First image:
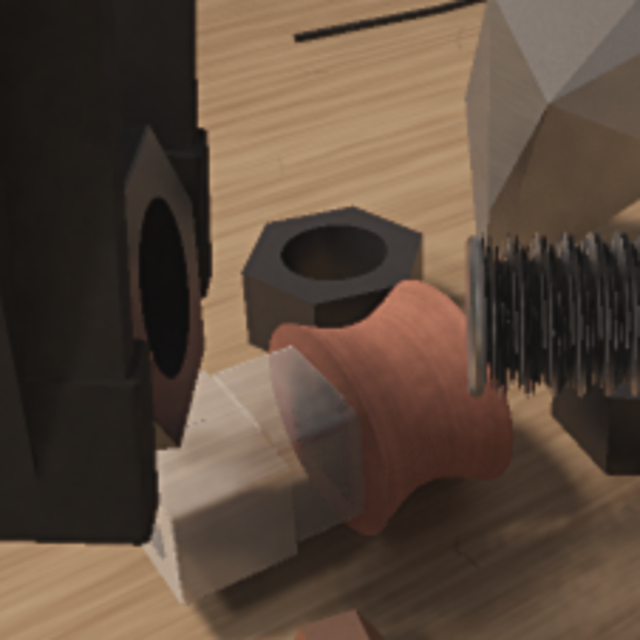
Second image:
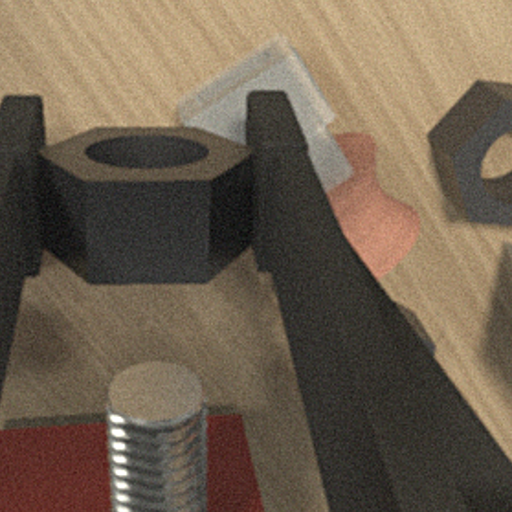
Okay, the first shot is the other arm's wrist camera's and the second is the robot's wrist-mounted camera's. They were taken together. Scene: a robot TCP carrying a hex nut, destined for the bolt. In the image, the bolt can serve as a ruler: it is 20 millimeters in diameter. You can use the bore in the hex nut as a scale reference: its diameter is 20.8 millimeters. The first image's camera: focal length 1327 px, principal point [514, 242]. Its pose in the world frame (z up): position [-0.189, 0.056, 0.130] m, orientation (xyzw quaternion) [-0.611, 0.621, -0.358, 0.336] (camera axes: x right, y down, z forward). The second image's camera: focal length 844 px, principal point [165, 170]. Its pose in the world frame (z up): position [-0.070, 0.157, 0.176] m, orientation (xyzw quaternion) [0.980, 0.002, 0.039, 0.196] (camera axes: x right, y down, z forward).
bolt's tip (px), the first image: [468, 316]
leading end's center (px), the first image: [165, 287]
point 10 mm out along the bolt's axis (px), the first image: [382, 318]
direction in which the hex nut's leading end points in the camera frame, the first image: [1.00, -0.08, 0.00]
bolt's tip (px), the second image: [155, 389]
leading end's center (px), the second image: [147, 245]
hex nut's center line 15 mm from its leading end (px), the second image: [146, 162]
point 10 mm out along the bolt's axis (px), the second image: [154, 346]
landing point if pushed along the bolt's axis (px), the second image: [152, 407]
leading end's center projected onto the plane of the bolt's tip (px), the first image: [468, 281]

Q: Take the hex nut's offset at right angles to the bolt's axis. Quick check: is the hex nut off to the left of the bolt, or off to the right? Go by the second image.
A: It's off to the left.

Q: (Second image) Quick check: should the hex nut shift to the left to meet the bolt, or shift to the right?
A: It should shift to the right.

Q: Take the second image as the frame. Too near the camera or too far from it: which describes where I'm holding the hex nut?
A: Too near the camera.

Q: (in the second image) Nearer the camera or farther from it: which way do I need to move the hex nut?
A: Farther from it.

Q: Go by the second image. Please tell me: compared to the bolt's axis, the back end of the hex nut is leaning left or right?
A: right

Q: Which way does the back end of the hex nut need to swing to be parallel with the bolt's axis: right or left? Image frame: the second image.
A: left

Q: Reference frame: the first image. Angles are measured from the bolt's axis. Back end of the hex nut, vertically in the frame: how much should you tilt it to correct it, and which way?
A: 3°, up

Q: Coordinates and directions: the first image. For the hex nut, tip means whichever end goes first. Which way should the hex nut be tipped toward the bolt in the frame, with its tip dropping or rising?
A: dropping
